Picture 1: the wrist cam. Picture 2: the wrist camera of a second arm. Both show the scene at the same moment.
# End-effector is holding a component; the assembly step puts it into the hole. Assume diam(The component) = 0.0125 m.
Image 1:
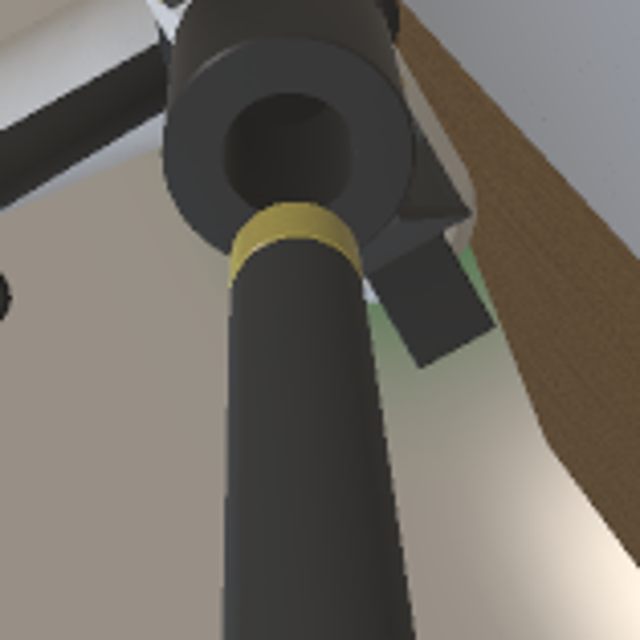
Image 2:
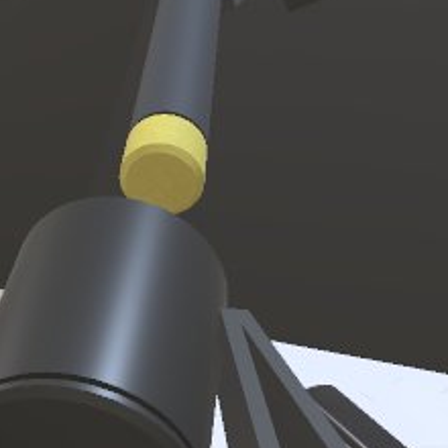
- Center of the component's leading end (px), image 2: (160, 183)
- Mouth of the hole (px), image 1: (288, 155)
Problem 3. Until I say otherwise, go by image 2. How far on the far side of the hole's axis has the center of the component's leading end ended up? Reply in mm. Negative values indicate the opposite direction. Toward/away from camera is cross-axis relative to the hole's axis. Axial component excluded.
-2
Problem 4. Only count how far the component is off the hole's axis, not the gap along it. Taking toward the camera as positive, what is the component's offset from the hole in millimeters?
2 mm
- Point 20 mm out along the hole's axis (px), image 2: (143, 195)
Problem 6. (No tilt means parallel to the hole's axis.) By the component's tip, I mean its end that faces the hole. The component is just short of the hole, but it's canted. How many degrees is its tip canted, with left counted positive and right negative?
-2°
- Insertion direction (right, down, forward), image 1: [0.01, -0.36, 0.93]
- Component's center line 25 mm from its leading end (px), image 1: (301, 362)
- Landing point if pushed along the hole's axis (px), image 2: (139, 277)
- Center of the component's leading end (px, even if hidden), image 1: (294, 258)
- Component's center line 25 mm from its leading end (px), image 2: (173, 102)
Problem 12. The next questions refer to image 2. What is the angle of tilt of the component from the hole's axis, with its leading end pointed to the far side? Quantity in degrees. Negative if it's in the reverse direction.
-1
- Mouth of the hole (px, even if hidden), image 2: (121, 282)
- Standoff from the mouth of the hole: 22 mm
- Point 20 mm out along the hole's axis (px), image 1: (293, 227)
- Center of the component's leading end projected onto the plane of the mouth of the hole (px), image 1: (289, 178)
